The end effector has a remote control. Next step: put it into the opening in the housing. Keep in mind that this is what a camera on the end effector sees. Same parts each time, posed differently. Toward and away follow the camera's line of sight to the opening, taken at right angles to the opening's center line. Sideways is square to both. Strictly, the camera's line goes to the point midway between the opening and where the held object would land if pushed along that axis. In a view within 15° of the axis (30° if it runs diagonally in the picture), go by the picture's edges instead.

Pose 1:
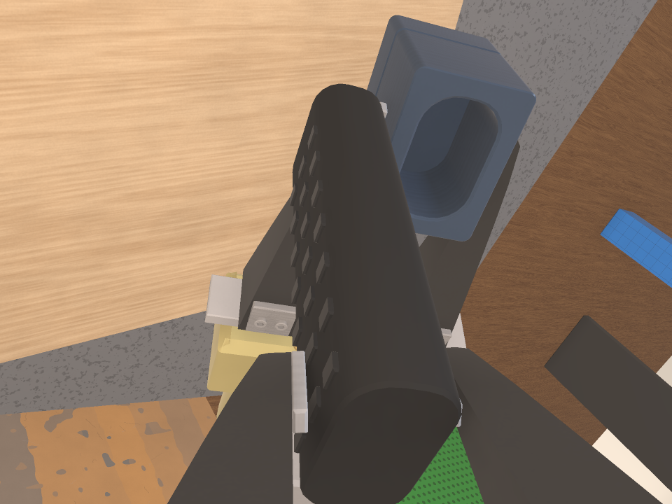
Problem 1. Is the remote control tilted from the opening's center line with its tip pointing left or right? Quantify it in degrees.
Right, 2 degrees
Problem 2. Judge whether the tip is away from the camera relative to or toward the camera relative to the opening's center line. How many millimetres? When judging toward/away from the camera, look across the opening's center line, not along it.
Toward, 19.1 mm
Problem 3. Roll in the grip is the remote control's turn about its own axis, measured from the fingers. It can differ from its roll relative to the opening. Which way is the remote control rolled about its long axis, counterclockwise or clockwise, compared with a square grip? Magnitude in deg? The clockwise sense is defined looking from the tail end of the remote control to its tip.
Clockwise, 16 degrees
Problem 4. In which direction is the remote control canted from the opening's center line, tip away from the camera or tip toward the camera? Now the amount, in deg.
Toward, 2 degrees
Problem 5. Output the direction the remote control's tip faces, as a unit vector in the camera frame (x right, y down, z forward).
[-0.07, -0.63, 0.77]

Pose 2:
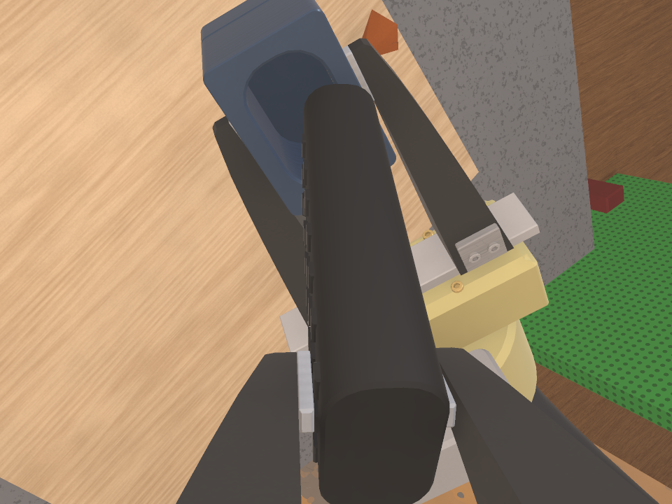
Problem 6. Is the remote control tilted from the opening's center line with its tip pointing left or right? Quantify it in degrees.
Right, 8 degrees
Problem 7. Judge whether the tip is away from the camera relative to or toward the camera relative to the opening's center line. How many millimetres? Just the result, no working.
Away, 6.3 mm
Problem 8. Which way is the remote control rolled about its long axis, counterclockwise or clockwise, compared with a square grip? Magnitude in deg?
0 degrees
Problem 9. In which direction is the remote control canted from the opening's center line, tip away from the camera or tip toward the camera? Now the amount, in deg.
Toward, 2 degrees
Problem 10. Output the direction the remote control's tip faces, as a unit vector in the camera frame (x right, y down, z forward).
[-0.07, -0.63, 0.77]

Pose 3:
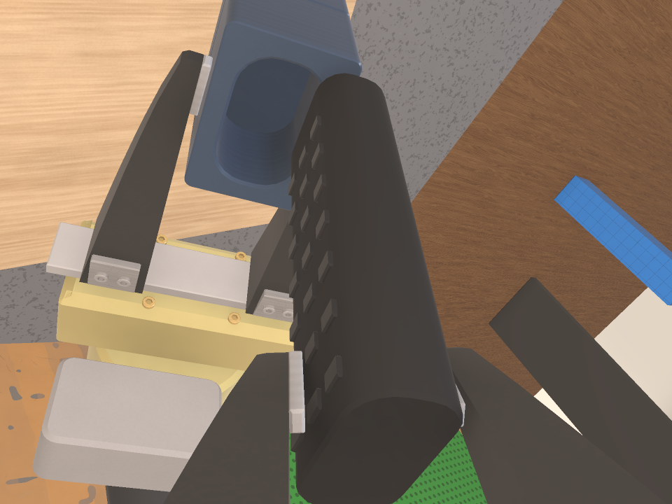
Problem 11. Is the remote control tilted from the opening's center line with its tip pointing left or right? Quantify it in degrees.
Right, 1 degree
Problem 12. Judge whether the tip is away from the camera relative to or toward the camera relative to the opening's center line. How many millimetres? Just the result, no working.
Away, 1.6 mm
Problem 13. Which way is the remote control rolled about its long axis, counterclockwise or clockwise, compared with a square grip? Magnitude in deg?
Clockwise, 19 degrees
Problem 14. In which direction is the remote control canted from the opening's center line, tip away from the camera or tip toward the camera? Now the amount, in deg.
Away, 1 degree
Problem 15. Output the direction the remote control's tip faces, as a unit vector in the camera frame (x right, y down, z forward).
[-0.06, -0.67, 0.74]

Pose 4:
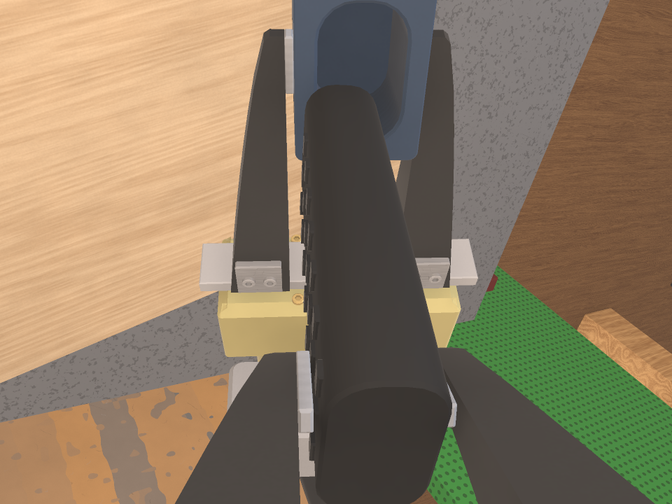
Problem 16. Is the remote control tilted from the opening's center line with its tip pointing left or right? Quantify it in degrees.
0 degrees
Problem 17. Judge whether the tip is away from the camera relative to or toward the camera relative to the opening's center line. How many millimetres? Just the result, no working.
Away, 14.3 mm
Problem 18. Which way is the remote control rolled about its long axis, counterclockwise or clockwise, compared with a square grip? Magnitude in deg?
Clockwise, 3 degrees
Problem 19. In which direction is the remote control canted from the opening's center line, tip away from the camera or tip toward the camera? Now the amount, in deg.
0 degrees
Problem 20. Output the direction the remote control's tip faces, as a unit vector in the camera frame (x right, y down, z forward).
[-0.07, -0.63, 0.77]

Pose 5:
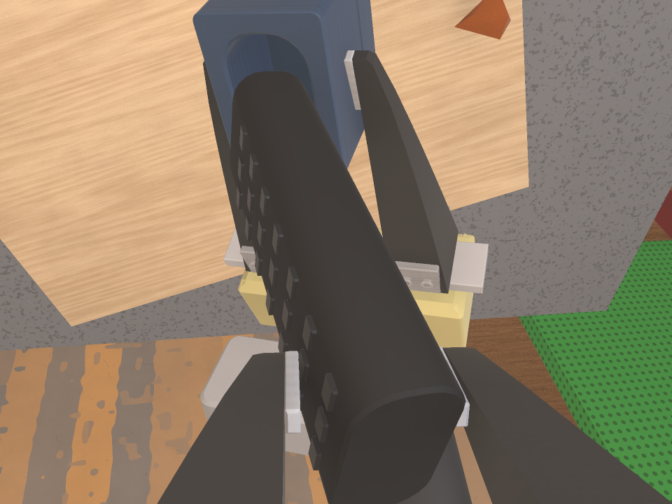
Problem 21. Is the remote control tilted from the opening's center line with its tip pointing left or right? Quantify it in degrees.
Left, 26 degrees
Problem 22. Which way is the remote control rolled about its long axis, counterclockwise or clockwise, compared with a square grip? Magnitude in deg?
Clockwise, 7 degrees
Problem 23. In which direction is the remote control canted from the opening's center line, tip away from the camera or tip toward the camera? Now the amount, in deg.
Away, 19 degrees
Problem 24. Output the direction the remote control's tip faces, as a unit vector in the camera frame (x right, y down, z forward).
[-0.28, -0.66, 0.70]

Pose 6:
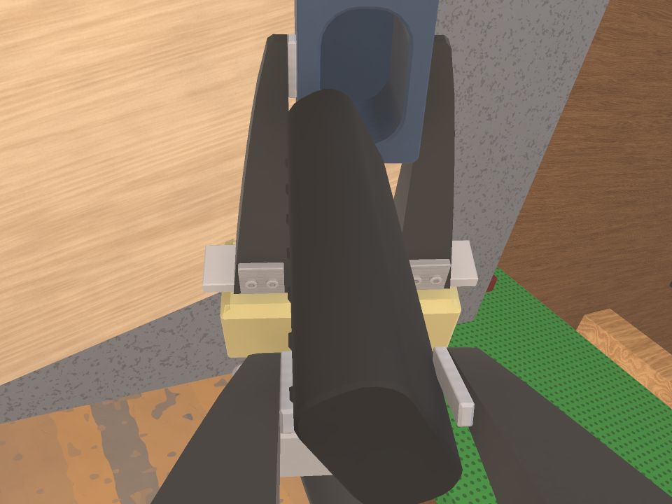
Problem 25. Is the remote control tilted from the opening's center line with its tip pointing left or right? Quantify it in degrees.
0 degrees
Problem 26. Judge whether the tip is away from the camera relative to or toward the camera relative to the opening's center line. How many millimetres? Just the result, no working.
Away, 12.9 mm
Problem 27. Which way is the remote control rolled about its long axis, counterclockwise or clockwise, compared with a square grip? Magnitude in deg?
Counterclockwise, 28 degrees
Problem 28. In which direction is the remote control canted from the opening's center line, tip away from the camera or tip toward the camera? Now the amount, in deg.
Away, 1 degree
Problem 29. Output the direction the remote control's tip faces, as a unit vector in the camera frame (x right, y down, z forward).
[-0.07, -0.62, 0.78]

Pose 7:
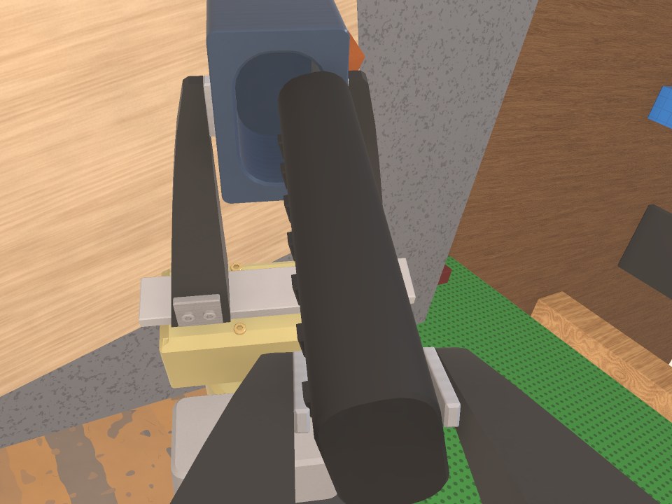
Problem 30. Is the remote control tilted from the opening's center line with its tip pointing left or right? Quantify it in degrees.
Right, 2 degrees
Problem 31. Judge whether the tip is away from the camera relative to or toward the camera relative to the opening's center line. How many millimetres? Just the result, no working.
Away, 2.6 mm
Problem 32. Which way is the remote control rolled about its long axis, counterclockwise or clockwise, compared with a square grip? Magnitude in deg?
Counterclockwise, 13 degrees
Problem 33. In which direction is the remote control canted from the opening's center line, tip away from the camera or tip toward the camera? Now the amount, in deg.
Toward, 3 degrees
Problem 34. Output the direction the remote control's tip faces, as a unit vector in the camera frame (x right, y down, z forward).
[-0.12, -0.67, 0.73]

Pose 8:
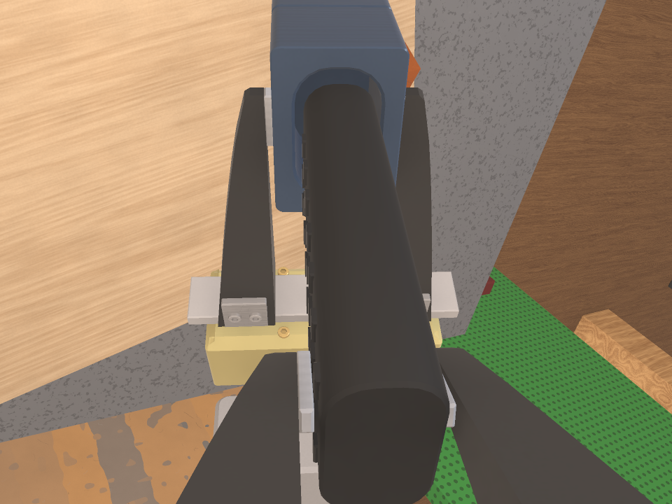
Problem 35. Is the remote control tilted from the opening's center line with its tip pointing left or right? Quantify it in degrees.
0 degrees
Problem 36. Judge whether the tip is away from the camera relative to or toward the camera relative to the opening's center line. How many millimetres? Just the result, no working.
0.0 mm
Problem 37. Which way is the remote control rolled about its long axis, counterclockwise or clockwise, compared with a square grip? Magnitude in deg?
0 degrees
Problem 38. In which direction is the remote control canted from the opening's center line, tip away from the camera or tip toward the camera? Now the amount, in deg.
0 degrees
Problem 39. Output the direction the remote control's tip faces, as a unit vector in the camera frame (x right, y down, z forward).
[-0.07, -0.63, 0.77]
